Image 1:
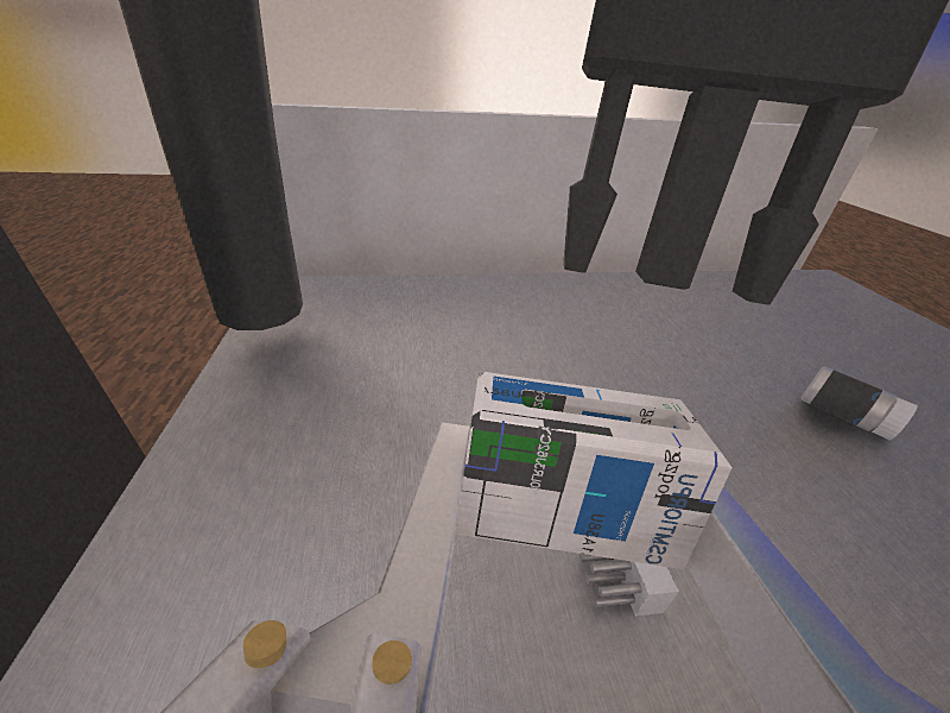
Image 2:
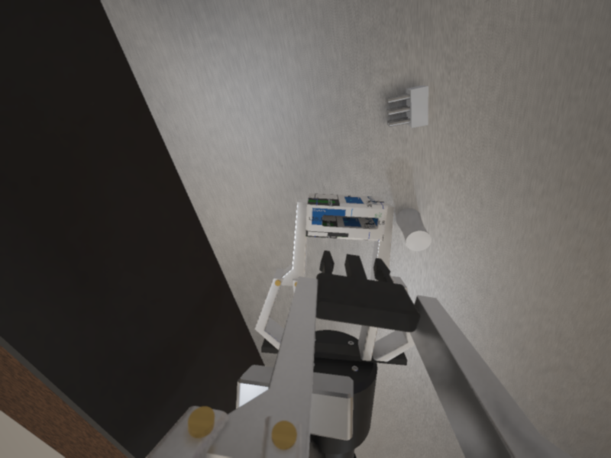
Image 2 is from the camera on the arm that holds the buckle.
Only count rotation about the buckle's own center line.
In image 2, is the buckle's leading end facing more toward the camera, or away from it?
Away
